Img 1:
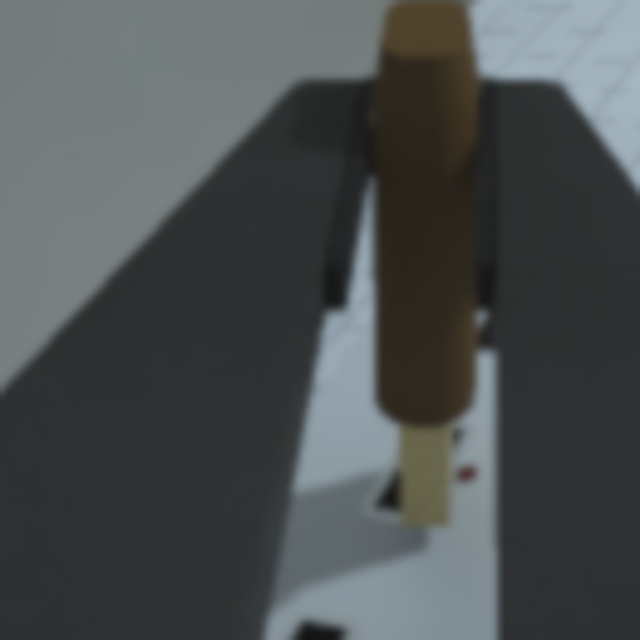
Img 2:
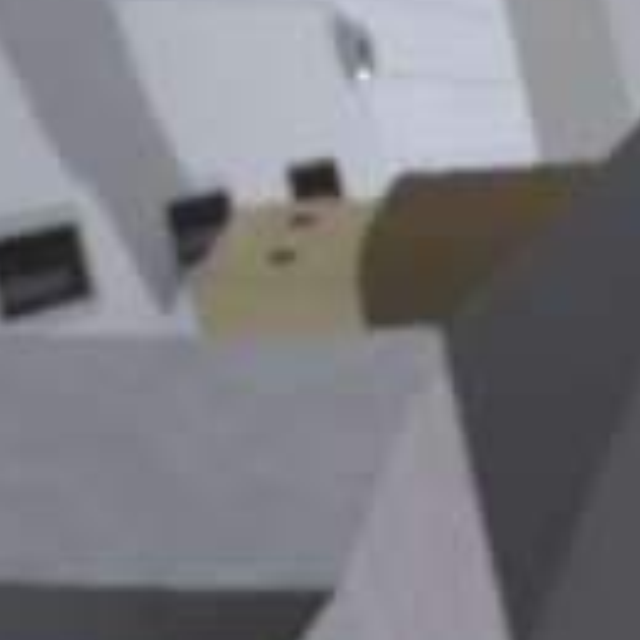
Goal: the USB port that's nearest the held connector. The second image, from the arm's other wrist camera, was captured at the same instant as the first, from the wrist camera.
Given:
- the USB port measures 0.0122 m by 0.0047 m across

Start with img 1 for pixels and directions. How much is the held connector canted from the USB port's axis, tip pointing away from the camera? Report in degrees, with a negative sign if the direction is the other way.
+4
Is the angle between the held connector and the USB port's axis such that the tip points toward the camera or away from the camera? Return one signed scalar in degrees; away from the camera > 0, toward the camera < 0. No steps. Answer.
+4
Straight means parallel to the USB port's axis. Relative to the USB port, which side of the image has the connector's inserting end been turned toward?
Left
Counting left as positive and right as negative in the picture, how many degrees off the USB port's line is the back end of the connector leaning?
-8°
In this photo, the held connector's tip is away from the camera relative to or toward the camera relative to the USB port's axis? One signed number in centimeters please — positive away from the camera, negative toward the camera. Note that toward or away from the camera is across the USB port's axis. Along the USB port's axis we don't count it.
-0.5
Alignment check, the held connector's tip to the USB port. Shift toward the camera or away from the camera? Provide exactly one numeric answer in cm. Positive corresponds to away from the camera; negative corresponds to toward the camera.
+0.5
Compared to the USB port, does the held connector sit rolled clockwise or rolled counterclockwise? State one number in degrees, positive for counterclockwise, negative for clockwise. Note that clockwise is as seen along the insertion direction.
+21
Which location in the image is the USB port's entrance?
(420, 468)
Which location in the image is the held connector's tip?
(428, 481)
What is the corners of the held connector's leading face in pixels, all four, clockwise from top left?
(408, 437), (453, 437), (449, 529), (400, 529)
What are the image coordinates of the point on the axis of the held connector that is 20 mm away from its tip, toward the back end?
(427, 296)
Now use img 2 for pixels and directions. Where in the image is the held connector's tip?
(220, 271)
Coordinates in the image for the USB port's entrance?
(204, 227)
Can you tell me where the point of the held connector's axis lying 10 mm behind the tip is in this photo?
(359, 266)
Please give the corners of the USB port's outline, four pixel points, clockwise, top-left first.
(162, 202), (227, 188), (242, 250), (178, 270)
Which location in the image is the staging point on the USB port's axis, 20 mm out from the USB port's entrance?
(469, 170)
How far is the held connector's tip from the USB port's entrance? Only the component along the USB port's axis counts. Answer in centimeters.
0.2 cm
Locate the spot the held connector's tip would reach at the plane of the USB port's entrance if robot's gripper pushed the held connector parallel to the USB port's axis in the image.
(192, 276)
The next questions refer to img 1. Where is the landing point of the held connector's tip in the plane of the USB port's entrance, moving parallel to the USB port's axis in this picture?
(431, 500)
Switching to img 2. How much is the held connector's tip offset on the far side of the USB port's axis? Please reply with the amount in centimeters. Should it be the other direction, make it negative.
-0.4
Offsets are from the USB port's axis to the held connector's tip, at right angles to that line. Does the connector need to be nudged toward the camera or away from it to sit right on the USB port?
Away from it
